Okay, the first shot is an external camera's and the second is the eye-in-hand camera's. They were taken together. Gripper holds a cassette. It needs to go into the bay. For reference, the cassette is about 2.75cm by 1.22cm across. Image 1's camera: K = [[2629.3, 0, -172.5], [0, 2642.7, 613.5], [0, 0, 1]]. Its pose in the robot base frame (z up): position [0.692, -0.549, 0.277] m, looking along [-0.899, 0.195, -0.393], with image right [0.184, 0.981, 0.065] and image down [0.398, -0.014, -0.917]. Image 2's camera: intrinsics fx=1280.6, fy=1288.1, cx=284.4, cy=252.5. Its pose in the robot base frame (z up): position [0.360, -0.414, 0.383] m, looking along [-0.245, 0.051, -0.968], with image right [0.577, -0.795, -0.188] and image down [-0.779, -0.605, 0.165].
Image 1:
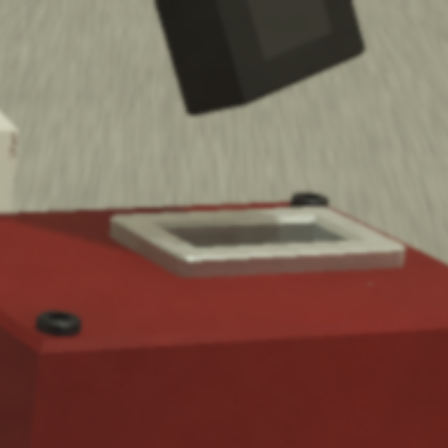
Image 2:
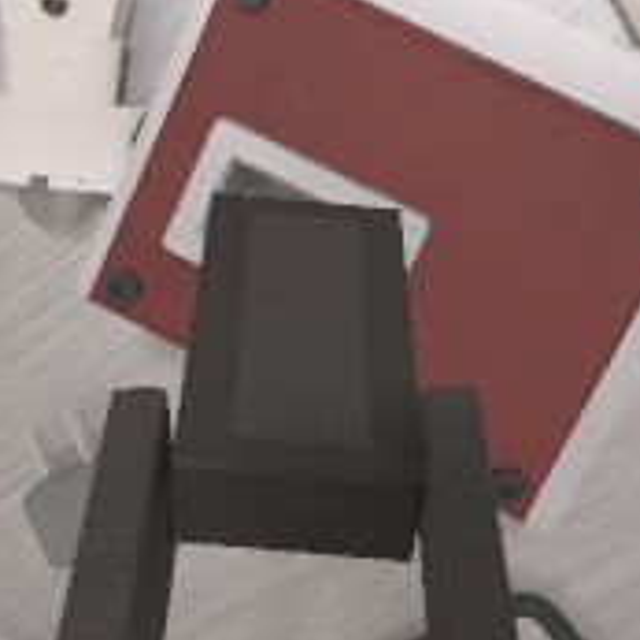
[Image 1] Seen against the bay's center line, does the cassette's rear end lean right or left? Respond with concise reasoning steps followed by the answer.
Leading end at (277, 85)
10 mm back along its center line: (259, 20)
If it were straight, that would be at (286, 18)
The difference has a component of 26.8 px left
At about 6.77 px/mm, that's 26.8 / 6.77 = 4.0 mm
Its rear end leans asin(4.0 / 10) = 24° that way, so its leading end points right
=> Left
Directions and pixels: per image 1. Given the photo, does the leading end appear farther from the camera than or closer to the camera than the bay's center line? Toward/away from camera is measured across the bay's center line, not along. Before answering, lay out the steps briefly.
Image 1: leading end at (277, 85), bay at (257, 230)
Image 2: leading end at (302, 234), bay at (293, 234)
Let g be the gap along the axis, d the offset away from image 1's camera, and s the offset to the right in image 1
s ≈ 0.1 mm
In image 1 it looks 21.6 mm out along the axis: 0.97 g + 0.24 d = 21.6
In image 2 it looks -1.0 mm out along the axis: 0.24 g + 0.96 d - 0.13 s = -1.0
Solving: g = 24.0 mm, d = -7.0 mm
=> Closer
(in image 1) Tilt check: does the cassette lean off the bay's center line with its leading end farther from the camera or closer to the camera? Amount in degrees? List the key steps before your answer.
If it were straight, the cassette would be seen about 79° from end-on
It's seen about 84° from end-on
Its rear end leans 84 - 79 = 5° farther from the camera, so its leading end points closer to the camera
=> Closer, 5°
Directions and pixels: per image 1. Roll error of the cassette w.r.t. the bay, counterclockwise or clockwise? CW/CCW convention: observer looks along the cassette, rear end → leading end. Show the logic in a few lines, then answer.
Across its leading end, its midline runs from (251, 91) to (304, 79)
Matched to the bay, that would run from (260, 88) to (296, 83)
So it's rolled about 17° counterclockwise
=> Counterclockwise
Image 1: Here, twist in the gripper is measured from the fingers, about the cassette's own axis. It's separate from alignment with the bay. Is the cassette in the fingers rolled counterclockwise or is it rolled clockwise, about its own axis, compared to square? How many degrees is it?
Clockwise, 7°
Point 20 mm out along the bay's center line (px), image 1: (274, 103)
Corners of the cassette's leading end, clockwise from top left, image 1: (193, 116), (308, 67), (361, 55), (245, 105)
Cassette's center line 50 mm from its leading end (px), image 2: (295, 459)
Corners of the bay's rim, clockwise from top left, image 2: (233, 160), (387, 237), (353, 308), (201, 232)
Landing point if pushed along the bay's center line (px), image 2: (327, 212)
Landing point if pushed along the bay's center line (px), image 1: (257, 241)
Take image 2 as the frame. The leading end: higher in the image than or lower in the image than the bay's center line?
Higher
